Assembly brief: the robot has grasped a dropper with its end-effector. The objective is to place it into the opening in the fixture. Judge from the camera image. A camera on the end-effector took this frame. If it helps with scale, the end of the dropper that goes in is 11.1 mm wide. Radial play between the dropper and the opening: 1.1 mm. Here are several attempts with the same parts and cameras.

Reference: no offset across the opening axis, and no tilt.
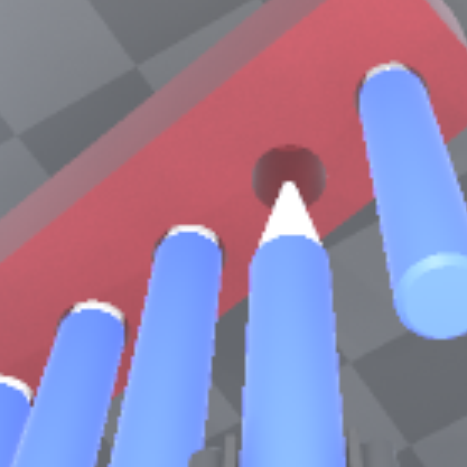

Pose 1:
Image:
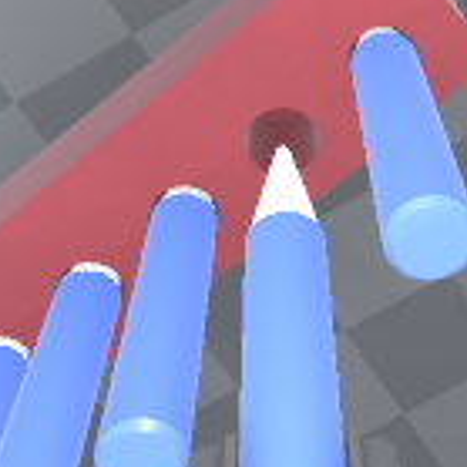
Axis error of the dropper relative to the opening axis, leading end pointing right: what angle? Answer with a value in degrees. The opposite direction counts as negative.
-0.9
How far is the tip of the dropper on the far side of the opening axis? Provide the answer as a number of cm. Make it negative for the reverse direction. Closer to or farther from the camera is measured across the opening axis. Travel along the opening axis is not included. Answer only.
-0.21
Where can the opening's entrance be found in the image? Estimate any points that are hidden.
(282, 141)
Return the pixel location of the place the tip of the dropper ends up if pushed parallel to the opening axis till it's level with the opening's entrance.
(282, 131)

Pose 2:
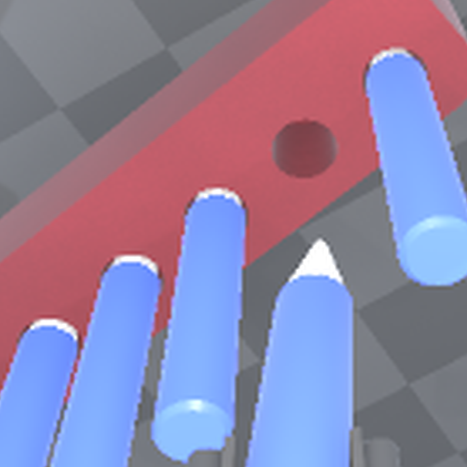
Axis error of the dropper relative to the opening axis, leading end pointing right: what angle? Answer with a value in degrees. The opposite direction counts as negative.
3.7
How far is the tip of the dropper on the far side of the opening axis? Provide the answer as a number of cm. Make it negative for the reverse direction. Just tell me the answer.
0.45
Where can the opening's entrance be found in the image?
(304, 149)
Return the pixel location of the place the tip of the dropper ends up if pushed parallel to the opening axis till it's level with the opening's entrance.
(315, 168)

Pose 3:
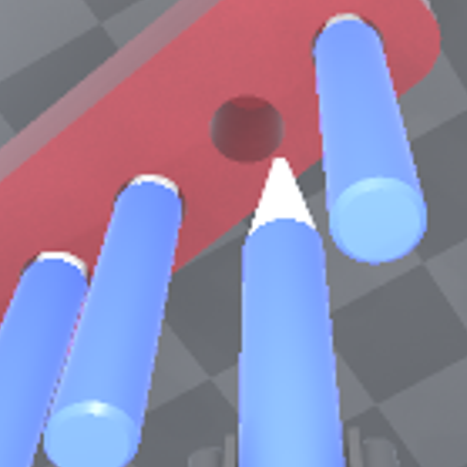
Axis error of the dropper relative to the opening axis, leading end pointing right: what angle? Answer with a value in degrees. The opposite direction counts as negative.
-1.4
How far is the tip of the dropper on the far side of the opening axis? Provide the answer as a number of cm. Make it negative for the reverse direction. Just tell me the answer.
0.17
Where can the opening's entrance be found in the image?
(247, 129)
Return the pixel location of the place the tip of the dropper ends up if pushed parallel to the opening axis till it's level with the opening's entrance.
(280, 139)

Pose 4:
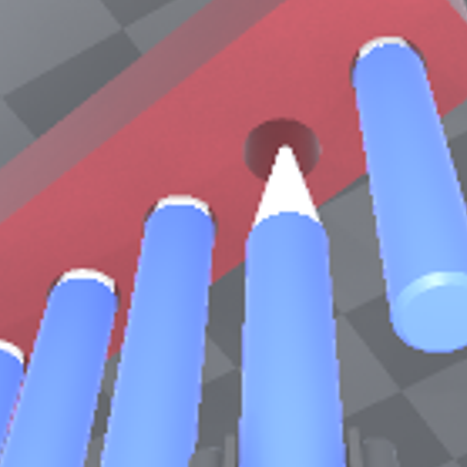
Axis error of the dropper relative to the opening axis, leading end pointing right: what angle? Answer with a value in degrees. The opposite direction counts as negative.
0.0
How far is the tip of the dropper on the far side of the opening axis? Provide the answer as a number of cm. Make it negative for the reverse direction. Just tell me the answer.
-0.05
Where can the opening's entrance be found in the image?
(281, 151)
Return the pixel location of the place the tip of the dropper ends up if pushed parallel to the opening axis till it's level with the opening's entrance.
(285, 149)

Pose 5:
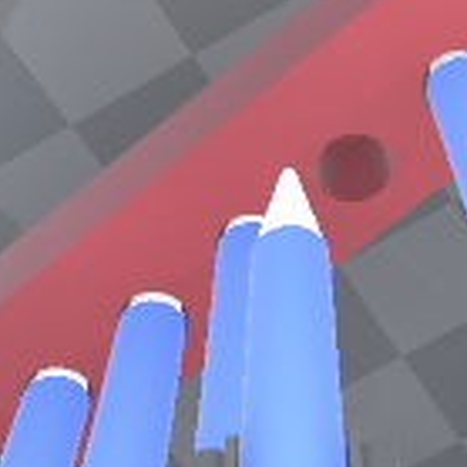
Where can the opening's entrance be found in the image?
(354, 168)
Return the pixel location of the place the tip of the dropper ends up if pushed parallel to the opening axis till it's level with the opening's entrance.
(288, 172)

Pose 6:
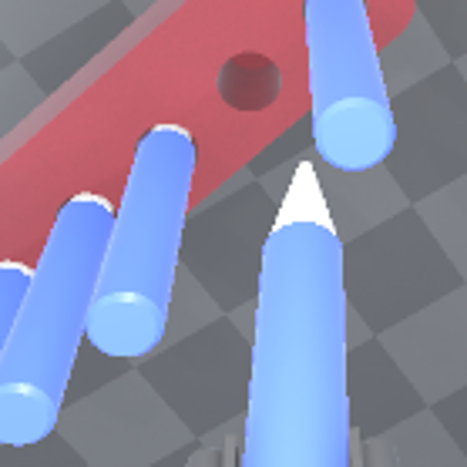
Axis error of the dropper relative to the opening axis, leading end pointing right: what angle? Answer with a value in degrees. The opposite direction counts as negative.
2.2
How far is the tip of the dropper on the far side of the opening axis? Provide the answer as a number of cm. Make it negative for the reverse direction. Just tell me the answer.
0.07
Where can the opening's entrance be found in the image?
(249, 82)
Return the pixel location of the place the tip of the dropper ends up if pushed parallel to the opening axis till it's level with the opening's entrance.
(301, 85)

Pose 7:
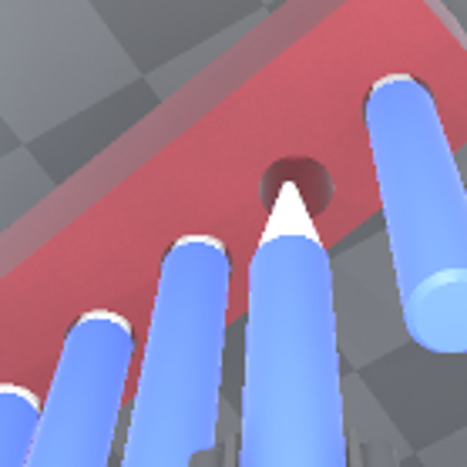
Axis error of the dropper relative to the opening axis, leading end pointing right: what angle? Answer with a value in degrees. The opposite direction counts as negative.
0.0
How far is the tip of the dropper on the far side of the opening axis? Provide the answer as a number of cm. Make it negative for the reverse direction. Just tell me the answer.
-0.19
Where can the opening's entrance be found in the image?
(296, 189)
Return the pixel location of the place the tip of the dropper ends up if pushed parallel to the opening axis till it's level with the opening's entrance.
(289, 179)
